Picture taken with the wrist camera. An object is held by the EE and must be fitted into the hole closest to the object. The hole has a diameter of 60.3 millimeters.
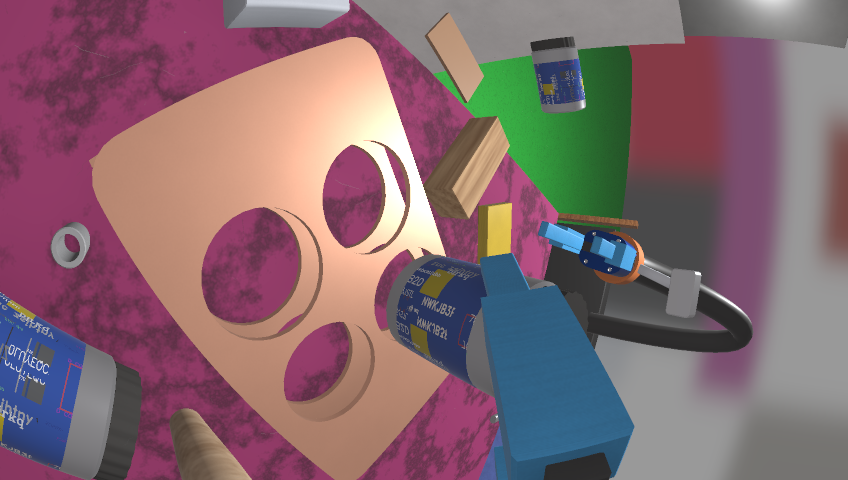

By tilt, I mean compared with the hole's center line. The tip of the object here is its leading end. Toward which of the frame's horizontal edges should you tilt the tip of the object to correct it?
Toward the bottom edge
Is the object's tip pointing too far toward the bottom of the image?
No
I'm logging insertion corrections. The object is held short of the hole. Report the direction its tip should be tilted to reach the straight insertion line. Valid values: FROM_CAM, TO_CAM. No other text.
TO_CAM
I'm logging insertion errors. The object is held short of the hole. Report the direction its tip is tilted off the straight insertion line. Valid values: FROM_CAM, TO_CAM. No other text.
FROM_CAM
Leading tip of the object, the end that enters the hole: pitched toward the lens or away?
Away
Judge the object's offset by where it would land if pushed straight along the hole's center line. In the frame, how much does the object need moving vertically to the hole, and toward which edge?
1.2 mm, toward the top edge
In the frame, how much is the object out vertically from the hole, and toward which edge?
1.2 mm, toward the bottom edge
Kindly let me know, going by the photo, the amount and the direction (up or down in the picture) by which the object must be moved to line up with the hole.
Up, 1.2 mm
